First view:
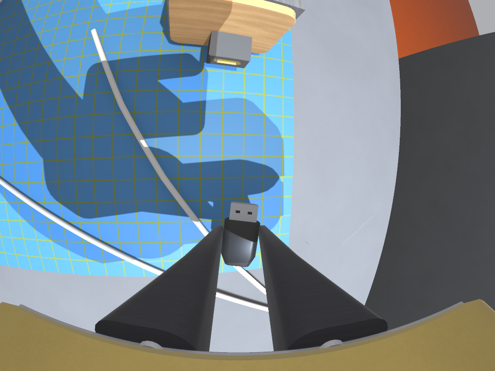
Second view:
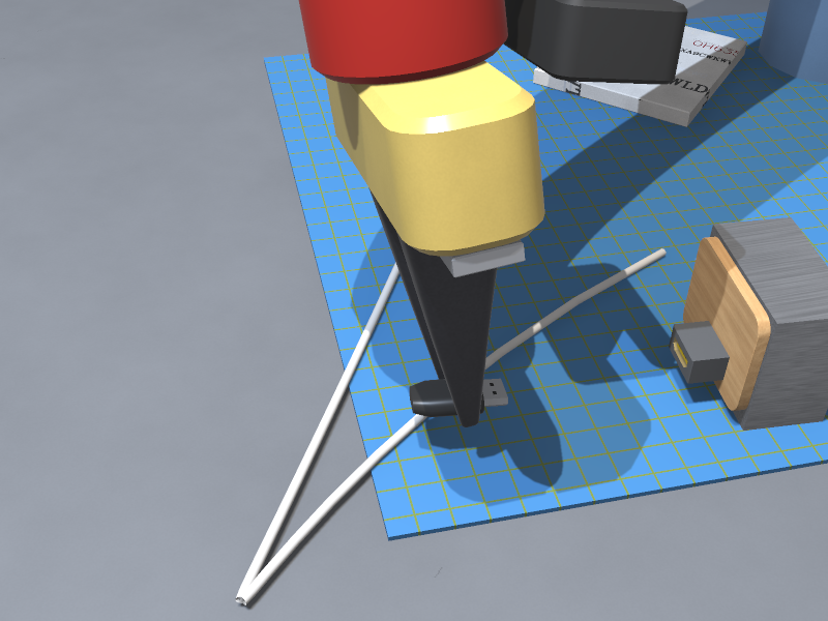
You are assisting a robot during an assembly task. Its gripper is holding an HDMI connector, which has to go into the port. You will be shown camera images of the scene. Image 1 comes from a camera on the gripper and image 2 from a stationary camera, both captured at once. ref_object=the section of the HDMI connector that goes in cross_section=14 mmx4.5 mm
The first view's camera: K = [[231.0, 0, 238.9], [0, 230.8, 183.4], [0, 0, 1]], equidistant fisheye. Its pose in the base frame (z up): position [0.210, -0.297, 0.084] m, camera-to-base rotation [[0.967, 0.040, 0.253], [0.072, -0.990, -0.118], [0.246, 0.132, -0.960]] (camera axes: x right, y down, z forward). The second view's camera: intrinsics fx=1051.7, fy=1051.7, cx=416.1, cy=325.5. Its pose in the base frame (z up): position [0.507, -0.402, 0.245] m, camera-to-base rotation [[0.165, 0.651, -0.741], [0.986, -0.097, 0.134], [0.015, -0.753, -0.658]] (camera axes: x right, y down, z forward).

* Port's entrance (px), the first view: (227, 61)
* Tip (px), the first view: (244, 203)
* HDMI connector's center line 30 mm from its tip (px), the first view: (237, 256)
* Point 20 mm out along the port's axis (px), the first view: (224, 97)
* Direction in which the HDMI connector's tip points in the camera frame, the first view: [0.12, -0.99, -0.11]
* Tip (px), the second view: (504, 393)
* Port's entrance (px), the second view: (680, 353)
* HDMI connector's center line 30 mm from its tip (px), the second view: (423, 398)
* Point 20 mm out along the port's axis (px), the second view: (630, 359)
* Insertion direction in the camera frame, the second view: [0.99, -0.10, 0.13]
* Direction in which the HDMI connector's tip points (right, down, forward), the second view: [0.99, -0.06, 0.10]
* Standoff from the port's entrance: 73.4 mm
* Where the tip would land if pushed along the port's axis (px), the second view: (694, 372)
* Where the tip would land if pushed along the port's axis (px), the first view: (254, 64)

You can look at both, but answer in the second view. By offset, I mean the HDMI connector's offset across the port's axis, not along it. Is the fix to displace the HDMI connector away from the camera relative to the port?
Yes

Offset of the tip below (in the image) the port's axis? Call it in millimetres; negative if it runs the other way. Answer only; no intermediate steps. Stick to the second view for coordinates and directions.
7.7

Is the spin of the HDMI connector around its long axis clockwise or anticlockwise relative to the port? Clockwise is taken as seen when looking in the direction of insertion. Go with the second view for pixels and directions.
Anticlockwise

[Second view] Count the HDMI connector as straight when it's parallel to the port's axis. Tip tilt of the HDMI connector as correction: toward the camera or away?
As correction, the tip should be tilted 2° away from the camera.

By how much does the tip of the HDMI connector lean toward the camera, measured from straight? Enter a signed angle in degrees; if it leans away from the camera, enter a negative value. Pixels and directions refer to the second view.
2°
